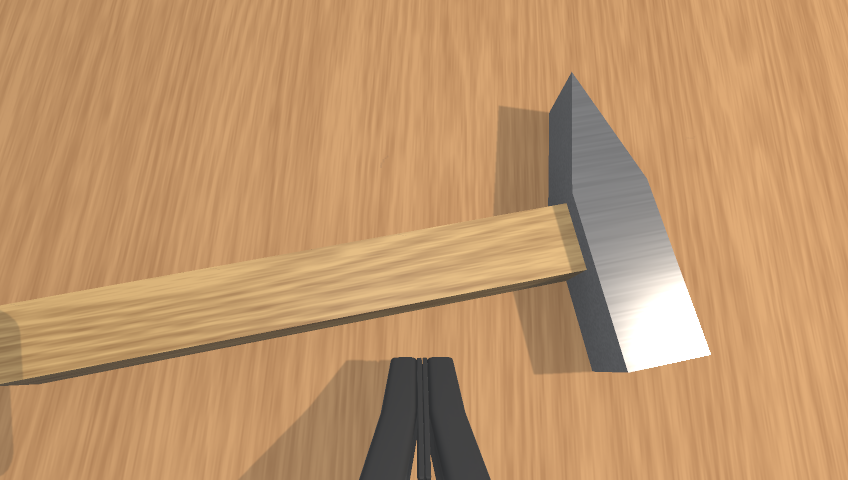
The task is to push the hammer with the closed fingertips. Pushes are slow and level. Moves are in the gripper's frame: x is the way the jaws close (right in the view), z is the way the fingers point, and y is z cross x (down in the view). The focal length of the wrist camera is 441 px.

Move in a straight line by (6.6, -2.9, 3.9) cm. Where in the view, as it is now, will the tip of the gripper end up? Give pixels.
(621, 218)

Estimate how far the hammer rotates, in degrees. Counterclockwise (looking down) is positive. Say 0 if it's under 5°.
0

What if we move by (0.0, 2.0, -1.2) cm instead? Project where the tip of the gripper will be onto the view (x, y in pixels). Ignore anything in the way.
(420, 451)

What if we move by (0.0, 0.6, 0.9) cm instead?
(420, 363)

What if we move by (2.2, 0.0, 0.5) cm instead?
(493, 361)
